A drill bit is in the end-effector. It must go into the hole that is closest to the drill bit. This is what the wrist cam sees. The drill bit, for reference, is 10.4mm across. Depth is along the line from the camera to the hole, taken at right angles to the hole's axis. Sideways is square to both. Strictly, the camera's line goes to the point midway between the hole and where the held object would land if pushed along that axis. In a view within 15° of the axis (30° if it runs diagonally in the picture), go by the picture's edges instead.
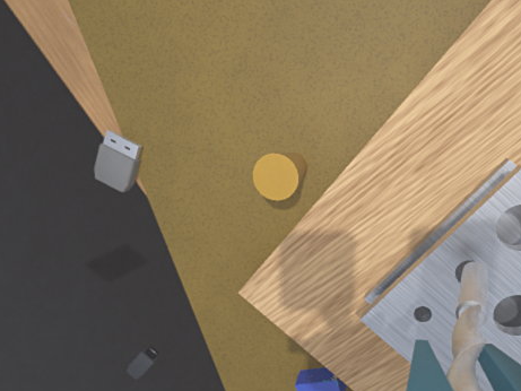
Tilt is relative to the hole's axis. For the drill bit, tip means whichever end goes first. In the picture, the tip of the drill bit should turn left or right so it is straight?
left
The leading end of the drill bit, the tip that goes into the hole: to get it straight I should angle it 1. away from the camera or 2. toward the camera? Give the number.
2
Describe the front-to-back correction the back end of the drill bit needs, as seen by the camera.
Leaning away from the camera
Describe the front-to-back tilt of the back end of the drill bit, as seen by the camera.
Leaning toward the camera
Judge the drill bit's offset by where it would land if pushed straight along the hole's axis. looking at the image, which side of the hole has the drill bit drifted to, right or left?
right
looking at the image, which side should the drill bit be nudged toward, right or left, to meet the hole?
left
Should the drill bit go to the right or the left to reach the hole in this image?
The left
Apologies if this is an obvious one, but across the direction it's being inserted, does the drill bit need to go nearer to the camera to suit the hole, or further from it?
further
